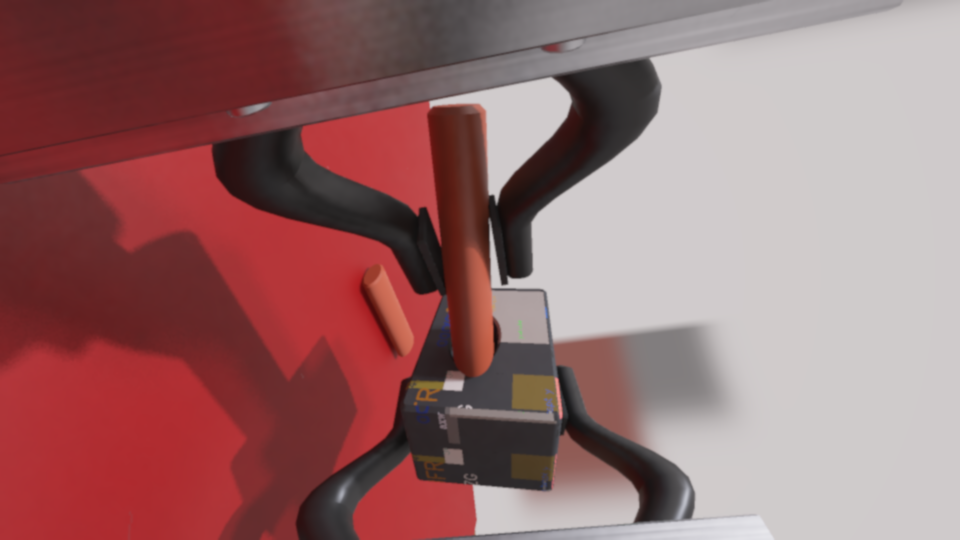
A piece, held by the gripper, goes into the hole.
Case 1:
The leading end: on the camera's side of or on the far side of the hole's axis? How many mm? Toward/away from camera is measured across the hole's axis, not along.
camera's side, 6.7 mm
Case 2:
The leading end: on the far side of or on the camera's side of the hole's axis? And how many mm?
camera's side, 6.7 mm
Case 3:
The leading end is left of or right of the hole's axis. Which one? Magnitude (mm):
left, 0.7 mm
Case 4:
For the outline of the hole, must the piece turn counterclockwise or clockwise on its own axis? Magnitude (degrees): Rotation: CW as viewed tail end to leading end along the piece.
clockwise, 8 degrees
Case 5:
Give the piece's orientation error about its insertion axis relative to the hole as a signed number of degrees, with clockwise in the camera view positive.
-8°
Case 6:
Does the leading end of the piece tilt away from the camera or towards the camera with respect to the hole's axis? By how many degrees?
0 degrees
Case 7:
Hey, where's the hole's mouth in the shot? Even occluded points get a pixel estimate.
(474, 336)
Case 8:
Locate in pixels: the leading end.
(473, 351)
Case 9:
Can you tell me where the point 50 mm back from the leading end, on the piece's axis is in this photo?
(460, 170)
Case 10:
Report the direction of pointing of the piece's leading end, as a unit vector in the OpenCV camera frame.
[0.04, 0.87, 0.49]
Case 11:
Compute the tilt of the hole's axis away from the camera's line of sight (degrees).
50 degrees
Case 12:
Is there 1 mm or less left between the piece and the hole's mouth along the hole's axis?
yes
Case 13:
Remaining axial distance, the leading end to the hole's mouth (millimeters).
0.2 mm
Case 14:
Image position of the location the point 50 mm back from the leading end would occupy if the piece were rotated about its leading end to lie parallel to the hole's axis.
(460, 170)
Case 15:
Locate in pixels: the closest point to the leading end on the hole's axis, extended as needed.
(474, 336)
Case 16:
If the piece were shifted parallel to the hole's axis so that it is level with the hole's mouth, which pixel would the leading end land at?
(473, 351)
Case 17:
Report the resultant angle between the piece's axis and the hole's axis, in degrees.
0 degrees
